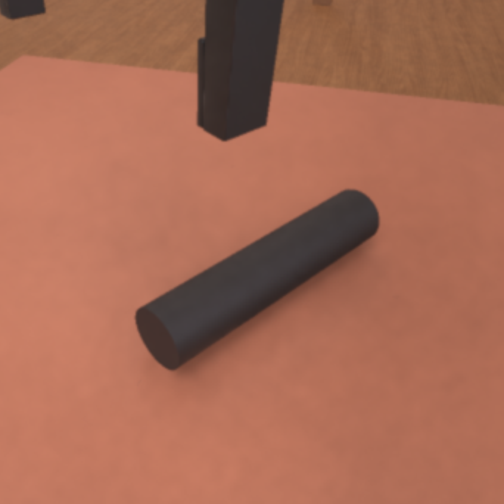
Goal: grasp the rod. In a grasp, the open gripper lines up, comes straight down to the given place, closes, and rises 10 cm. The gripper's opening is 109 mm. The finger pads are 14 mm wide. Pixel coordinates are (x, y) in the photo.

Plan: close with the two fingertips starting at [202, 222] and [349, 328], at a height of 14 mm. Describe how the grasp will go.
It's held firmly, and lifts cleanly.
